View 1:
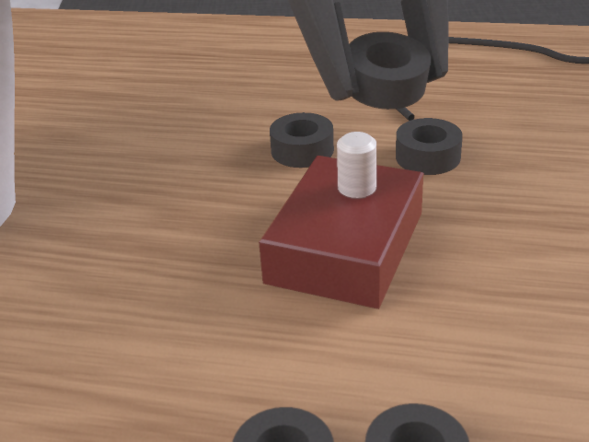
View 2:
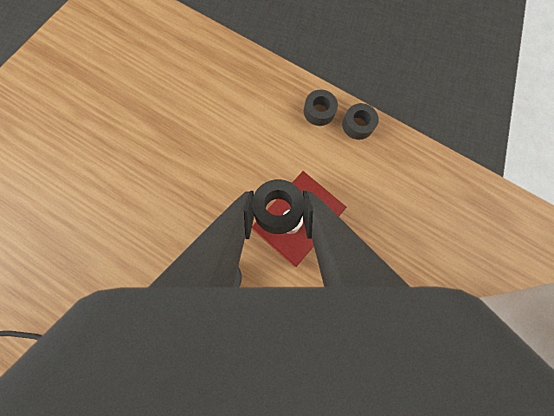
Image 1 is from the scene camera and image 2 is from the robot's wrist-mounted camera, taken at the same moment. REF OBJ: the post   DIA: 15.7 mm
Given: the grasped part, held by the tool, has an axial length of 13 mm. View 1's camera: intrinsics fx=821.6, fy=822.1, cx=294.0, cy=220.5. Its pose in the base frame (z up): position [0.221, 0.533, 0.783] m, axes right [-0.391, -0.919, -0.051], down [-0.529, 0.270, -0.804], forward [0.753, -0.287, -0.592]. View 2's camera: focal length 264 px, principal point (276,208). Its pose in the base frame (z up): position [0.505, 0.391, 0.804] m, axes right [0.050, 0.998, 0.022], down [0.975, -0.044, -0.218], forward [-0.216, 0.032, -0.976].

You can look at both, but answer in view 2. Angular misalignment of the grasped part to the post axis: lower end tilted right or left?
Right

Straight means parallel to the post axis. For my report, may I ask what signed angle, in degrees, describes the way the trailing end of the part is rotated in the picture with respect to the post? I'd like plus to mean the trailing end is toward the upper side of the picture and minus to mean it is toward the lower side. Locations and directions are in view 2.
+10°

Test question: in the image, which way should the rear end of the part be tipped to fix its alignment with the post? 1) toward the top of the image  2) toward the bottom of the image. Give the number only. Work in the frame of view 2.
2

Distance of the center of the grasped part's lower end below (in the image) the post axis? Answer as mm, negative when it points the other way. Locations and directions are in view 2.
-1.4

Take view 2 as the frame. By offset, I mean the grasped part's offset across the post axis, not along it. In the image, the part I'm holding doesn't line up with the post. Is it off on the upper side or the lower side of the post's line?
upper
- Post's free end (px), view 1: (356,139)
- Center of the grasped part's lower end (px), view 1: (384,84)
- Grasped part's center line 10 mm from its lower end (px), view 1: (387,62)
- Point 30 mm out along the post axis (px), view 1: (356,69)
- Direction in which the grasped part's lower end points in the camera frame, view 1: [-0.04, 0.70, 0.71]
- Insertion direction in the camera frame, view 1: [0.05, 0.80, 0.59]
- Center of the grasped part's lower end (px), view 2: (278,210)
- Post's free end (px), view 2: (292,219)
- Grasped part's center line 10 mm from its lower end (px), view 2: (278,204)
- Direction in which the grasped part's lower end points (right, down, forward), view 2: [0.01, 0.39, 0.92]
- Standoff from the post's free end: 22.2 mm
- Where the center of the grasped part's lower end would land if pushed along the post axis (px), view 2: (277,217)
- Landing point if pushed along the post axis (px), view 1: (383,134)
